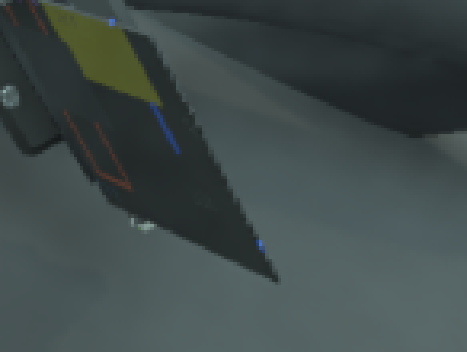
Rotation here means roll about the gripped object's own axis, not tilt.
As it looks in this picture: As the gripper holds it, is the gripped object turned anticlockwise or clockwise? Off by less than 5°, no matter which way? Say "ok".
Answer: ok
